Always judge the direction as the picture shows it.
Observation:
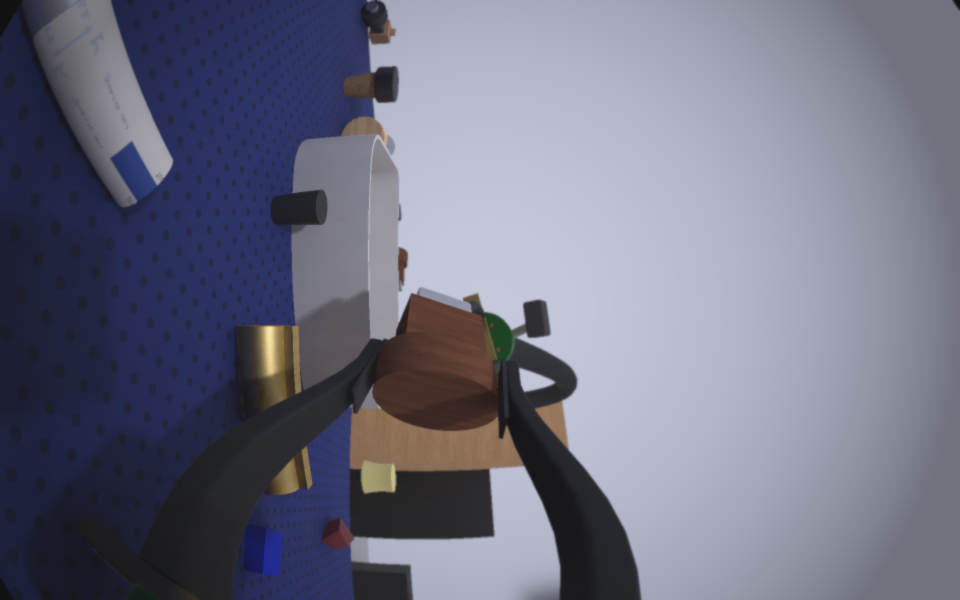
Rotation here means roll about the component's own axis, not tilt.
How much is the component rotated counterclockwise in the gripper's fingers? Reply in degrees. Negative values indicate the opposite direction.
-18
